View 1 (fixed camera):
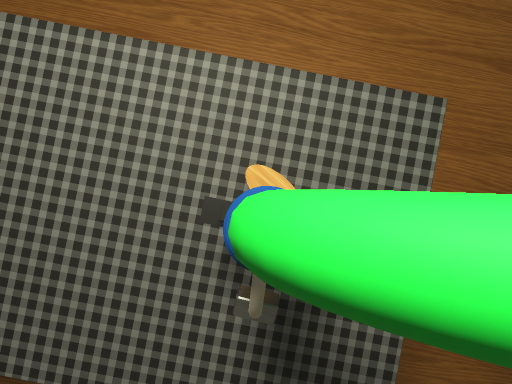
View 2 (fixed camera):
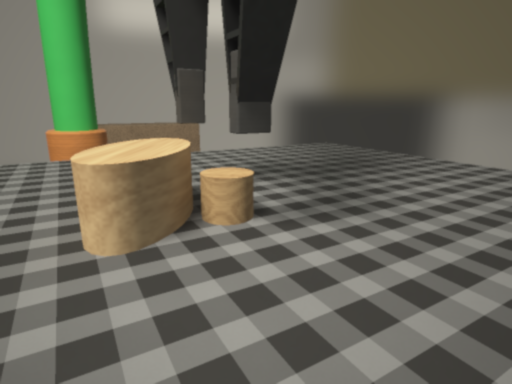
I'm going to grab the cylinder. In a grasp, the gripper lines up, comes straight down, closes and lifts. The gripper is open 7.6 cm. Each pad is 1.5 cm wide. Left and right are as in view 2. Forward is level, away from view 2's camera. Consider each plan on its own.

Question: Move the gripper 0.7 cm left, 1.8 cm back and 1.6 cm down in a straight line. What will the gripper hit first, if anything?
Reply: The oval wooden block

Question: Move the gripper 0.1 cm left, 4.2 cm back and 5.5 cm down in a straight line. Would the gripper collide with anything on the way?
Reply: Yes

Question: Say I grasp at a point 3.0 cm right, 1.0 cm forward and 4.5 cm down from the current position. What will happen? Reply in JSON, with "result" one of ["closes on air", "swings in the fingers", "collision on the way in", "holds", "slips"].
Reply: {"result": "closes on air"}
